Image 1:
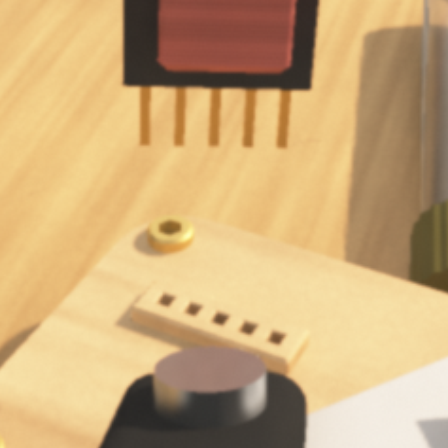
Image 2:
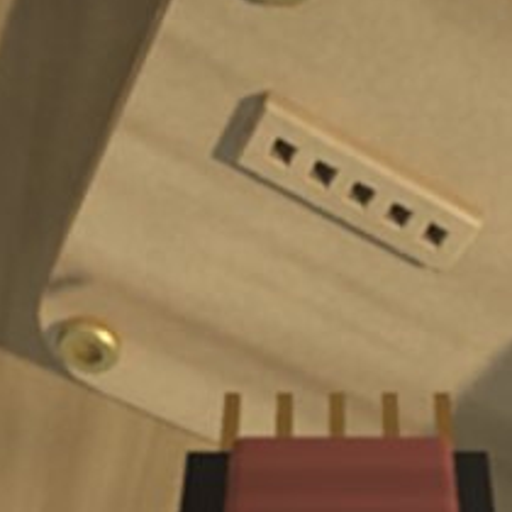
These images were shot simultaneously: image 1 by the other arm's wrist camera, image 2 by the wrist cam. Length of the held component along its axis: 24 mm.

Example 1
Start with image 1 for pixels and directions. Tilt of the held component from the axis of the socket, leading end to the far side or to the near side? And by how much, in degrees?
near side, 4°
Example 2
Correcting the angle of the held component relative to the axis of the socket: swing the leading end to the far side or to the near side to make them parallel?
far side
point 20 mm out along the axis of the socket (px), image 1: (216, 174)
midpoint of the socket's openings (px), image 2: (359, 195)
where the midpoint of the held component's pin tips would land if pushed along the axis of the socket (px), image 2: (356, 194)
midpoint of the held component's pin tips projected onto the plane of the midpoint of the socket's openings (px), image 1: (216, 317)
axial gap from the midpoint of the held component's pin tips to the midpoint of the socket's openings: 23.7 mm
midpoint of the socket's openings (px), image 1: (219, 317)
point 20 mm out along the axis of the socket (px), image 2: (344, 364)
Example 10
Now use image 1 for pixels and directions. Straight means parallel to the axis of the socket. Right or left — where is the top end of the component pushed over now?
It is pushed over to the right.
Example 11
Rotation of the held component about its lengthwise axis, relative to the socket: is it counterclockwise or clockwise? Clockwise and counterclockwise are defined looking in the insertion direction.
counterclockwise
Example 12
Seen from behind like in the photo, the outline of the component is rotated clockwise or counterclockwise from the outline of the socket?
counterclockwise
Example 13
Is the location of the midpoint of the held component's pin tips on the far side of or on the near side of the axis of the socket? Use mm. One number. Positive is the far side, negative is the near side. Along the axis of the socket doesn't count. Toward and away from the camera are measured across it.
0.1
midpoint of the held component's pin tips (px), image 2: (337, 399)
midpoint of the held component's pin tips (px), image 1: (213, 144)
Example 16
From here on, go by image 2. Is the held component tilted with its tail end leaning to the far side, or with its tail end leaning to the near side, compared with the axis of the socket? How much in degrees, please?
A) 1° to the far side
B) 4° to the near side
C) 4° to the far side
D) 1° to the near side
B
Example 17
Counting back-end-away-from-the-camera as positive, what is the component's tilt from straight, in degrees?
-4 degrees
